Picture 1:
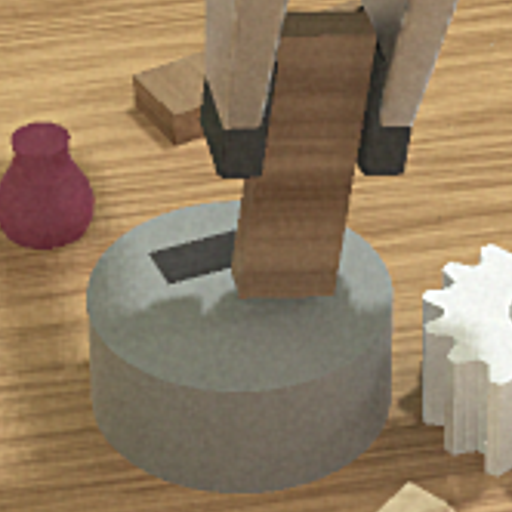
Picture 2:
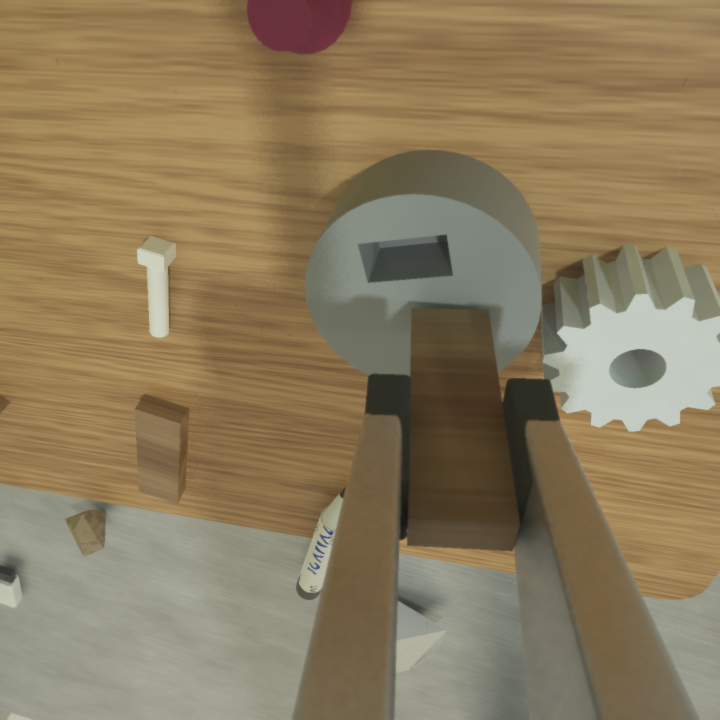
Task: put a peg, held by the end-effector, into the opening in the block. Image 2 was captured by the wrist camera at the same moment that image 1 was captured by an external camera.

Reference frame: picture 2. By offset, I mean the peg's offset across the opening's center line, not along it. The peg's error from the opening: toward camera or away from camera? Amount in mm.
Away from camera, 13.9 mm.
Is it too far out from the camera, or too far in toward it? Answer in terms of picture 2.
Too far out from the camera, 13.9 mm.
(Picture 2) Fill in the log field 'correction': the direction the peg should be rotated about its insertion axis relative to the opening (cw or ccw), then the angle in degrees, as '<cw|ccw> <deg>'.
ccw 11.9
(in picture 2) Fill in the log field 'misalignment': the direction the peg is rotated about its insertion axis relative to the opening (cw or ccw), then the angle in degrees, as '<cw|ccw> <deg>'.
cw 11.9
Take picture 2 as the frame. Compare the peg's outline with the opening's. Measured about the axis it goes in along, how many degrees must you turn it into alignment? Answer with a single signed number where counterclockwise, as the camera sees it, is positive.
+11.9 degrees
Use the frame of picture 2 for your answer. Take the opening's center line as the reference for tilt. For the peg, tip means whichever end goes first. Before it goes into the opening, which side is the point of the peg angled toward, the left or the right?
It's angled toward the left.
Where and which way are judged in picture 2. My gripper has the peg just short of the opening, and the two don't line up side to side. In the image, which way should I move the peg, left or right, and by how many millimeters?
Left, 13.7 mm
